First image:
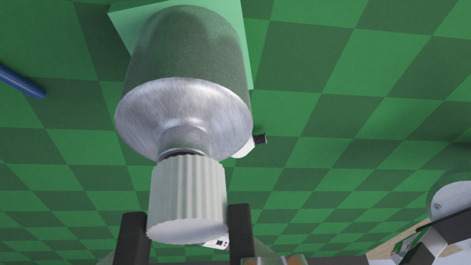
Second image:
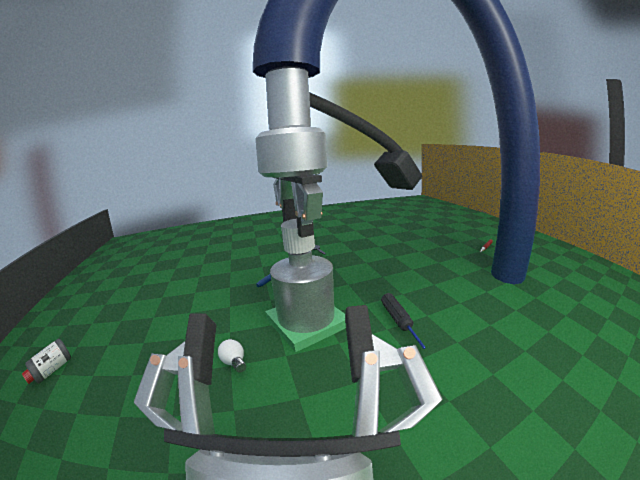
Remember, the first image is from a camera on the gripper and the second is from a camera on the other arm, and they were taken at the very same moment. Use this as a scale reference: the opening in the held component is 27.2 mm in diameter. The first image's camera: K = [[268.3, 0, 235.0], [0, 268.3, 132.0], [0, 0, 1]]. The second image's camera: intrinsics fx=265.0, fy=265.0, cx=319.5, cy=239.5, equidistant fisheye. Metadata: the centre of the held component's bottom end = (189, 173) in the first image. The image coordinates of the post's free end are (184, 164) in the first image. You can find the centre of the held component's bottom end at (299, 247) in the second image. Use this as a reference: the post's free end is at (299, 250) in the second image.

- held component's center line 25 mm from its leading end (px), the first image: (188, 228)
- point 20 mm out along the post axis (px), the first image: (181, 205)
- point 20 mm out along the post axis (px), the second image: (298, 232)
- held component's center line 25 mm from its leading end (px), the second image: (296, 224)
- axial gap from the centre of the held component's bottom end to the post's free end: 4.6 mm
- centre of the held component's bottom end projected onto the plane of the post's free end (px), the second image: (299, 251)
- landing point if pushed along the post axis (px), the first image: (189, 165)

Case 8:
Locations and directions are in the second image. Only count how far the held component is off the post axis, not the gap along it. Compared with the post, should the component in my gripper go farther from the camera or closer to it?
It should go farther from the camera.

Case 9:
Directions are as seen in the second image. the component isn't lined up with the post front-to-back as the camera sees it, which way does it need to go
back, away from the camera
